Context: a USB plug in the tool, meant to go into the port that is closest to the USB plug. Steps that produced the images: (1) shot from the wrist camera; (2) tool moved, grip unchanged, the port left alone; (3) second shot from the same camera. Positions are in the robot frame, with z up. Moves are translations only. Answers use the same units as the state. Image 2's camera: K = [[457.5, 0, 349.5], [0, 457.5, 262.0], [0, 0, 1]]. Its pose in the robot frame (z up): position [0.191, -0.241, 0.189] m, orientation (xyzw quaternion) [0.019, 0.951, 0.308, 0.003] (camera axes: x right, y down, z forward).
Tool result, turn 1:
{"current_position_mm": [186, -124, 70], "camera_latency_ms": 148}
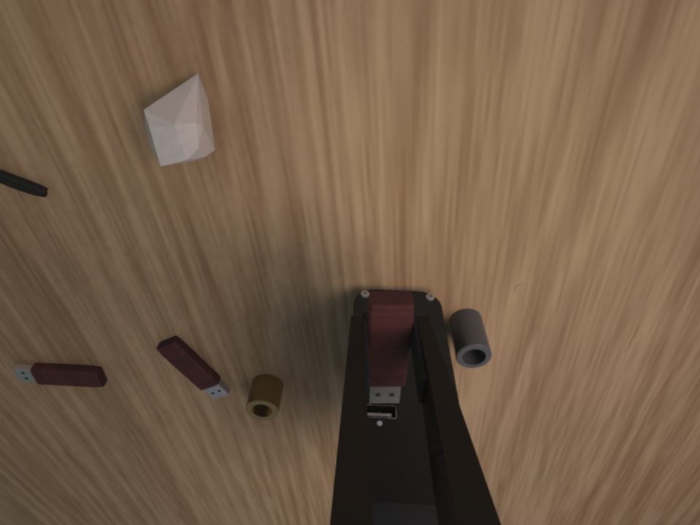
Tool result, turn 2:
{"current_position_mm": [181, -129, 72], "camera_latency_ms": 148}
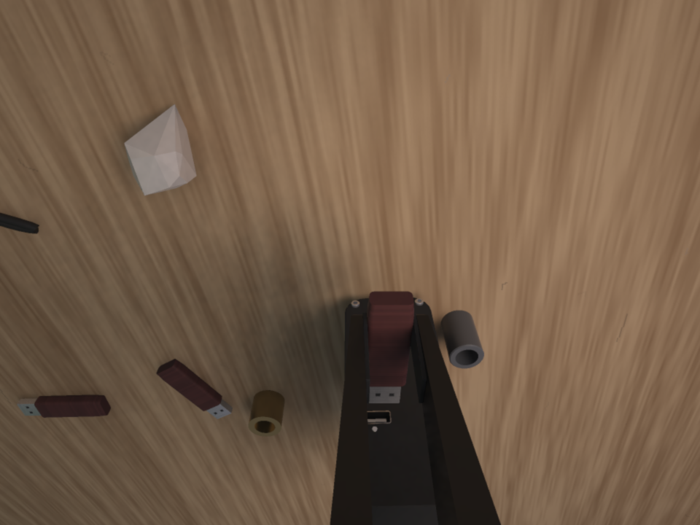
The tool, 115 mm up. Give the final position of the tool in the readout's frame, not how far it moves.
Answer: [181, -129, 187]

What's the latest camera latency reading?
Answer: 148 ms

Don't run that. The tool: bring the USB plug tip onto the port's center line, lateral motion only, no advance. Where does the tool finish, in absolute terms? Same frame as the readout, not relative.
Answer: [185, -129, 75]
